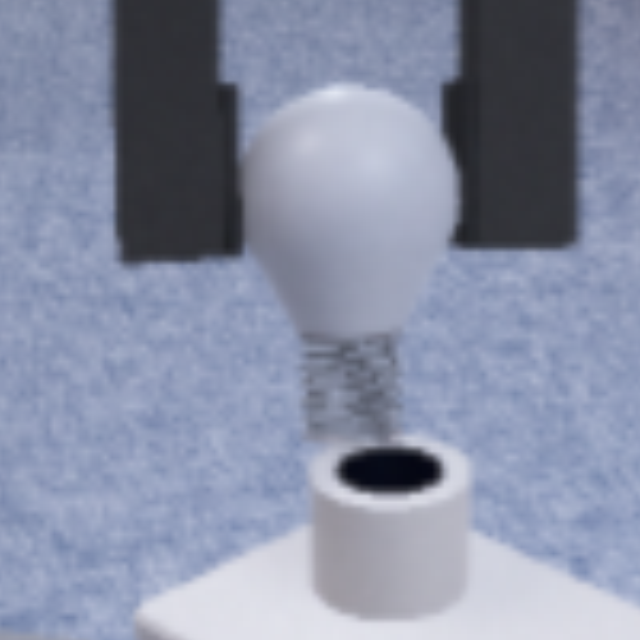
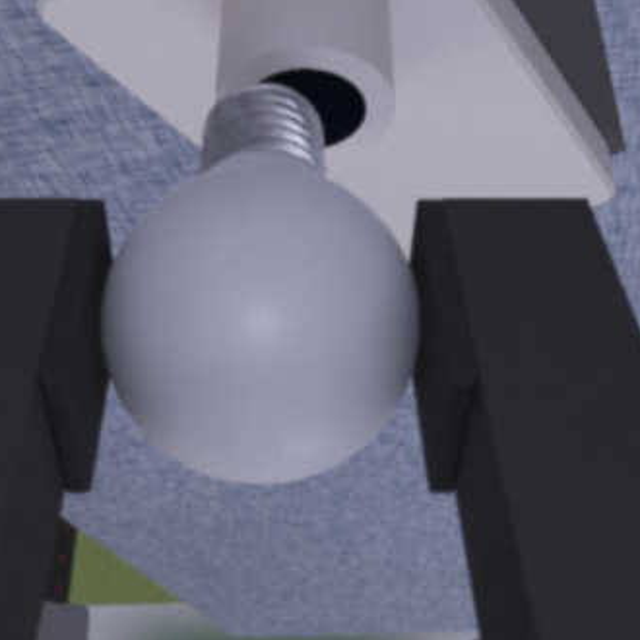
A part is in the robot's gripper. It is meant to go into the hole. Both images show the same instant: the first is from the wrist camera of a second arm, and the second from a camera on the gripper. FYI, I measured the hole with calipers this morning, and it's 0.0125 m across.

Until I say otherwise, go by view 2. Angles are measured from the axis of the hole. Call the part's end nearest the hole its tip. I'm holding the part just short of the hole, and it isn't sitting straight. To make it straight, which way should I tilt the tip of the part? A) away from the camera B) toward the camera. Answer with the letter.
B

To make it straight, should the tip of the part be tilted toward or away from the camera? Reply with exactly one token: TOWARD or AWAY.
TOWARD

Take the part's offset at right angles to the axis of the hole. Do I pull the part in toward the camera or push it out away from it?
Push it out away from the camera, 1.2 mm.

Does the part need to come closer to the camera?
No.

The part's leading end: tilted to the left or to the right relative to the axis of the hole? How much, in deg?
1.2° left
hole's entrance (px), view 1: (390, 470)
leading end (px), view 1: (352, 436)
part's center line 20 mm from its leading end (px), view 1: (348, 257)
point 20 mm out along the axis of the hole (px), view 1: (391, 304)
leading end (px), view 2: (263, 133)
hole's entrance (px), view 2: (304, 111)
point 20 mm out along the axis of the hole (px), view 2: (303, 282)
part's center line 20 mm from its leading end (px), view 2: (261, 267)
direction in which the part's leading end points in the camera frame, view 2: [0.00, -0.67, 0.74]
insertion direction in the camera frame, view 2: [0.02, -0.87, 0.50]
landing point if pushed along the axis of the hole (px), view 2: (264, 102)
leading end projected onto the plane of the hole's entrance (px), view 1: (352, 468)
